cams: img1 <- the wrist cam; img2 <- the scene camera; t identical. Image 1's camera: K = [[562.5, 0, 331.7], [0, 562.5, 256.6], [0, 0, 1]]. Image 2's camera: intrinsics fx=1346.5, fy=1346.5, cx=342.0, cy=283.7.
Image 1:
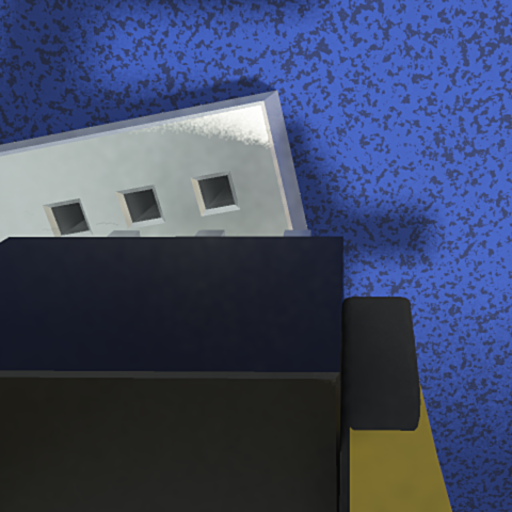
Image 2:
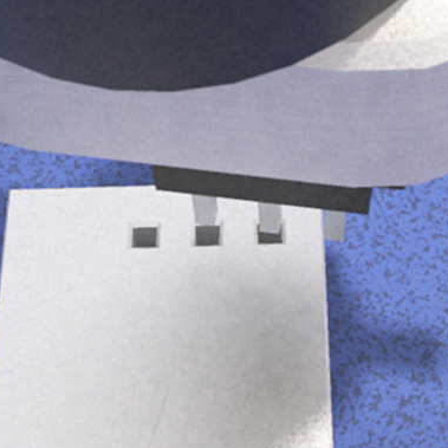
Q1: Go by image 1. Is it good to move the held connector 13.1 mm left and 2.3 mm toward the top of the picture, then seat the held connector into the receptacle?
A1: No. Roll the held connector 10° counterclockwise, as seen from its tail end. Then make that move, and slide it straight in.
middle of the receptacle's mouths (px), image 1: [140, 207]
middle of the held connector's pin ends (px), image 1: [213, 242]
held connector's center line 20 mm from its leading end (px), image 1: [171, 305]
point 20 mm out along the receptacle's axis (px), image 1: [84, 253]
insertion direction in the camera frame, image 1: [0.03, -0.37, 0.93]
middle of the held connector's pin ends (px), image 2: [270, 224]
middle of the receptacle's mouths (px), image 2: [206, 233]
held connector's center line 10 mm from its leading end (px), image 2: [269, 192]
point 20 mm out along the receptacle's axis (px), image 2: [198, 170]
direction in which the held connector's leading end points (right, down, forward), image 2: [-0.01, 0.53, 0.85]
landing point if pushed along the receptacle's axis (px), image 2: [272, 251]
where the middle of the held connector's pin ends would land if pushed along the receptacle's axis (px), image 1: [226, 222]
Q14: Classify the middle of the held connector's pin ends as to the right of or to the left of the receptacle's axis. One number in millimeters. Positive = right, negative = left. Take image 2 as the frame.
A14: 12.1
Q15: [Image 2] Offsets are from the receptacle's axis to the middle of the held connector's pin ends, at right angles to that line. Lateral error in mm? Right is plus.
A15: 12.1 mm
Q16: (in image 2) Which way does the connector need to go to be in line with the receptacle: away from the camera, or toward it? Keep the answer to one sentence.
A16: It needs to go away from the camera.
